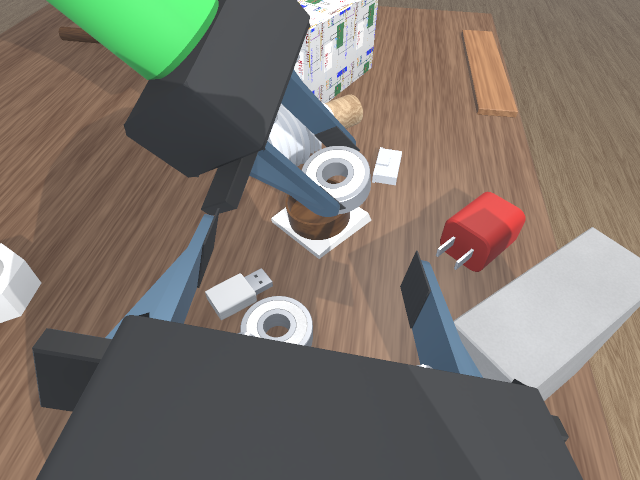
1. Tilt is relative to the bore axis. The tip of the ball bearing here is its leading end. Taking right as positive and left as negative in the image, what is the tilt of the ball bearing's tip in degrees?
4°

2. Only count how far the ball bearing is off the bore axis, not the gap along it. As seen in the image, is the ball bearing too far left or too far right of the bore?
Too far right

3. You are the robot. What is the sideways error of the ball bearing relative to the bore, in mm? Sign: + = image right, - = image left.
+12.3 mm

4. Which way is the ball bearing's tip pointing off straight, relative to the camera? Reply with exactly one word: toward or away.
away

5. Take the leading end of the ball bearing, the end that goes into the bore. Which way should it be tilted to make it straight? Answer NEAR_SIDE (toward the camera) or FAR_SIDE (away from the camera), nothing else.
NEAR_SIDE

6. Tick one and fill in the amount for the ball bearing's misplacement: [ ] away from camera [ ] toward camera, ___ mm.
Toward camera, 16.5 mm

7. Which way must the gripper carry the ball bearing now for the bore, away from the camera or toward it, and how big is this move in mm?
Away from the camera, 16.5 mm.
